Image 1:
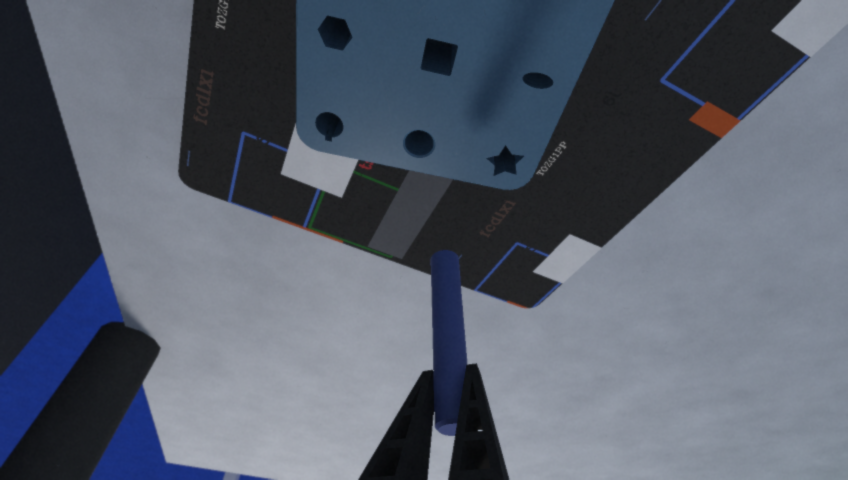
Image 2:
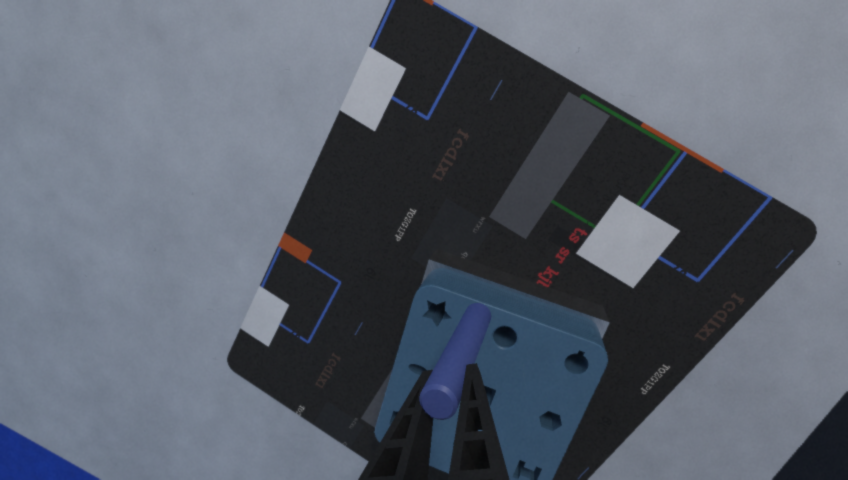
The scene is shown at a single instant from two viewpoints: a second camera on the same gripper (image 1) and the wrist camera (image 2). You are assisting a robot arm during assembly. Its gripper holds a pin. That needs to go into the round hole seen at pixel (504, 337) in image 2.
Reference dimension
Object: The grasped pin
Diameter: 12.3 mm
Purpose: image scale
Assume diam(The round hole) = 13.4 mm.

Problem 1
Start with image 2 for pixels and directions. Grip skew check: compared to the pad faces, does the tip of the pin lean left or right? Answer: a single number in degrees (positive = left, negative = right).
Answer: -3
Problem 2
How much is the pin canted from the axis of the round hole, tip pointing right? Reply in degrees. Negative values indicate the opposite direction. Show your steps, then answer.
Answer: Tip at (478, 314)
50 mm back along its center line: (454, 366)
If it were straight, that would be at (463, 371)
The difference has a component of 9.1 px left
At about 2.8 px/mm, that's 9.1 / 2.8 = 3.2 mm
Its back end leans asin(3.2 / 50) = 4° that way, so its tip points right
So: 4
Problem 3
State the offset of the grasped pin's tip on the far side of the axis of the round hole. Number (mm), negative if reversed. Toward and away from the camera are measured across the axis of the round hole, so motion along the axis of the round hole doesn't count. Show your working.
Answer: Image 2: tip at (478, 314), round hole at (504, 337)
Image 1: tip at (444, 257), round hole at (419, 144)
Let g be the gap along the axis, d the offset away from image 2's camera, and s the offset to the right in image 2
s ≈ -15.2 mm
In image 2 it looks -8.6 mm out along the axis: 0.45 g + 0.89 d + 0.06 s = -8.6
In image 1 it looks 47.0 mm out along the axis: 0.52 g - 0.85 d + 0.05 s = 47.0
Solving: g = 42.6 mm, d = -30.2 mm
So: -30.2
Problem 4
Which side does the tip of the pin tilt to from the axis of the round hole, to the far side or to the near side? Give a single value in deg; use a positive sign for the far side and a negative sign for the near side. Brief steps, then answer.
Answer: If it were straight, the pin would be seen about 25° from end-on
It's seen about 24° from end-on
Its back end leans 25 - 24 = 1° to the near side, so its tip points to the far side
So: 1
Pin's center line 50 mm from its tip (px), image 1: (450, 360)
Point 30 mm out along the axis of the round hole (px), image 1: (414, 182)
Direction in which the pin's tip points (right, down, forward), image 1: [-0.01, -0.71, 0.70]
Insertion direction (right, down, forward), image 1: [0.06, -0.69, 0.72]
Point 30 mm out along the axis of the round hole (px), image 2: (501, 364)
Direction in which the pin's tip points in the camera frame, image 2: [0.29, -0.21, 0.93]
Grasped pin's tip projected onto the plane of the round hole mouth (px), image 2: (486, 283)
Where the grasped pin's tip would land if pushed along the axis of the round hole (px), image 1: (446, 198)
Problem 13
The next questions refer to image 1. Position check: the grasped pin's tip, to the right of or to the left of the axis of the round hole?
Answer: Right
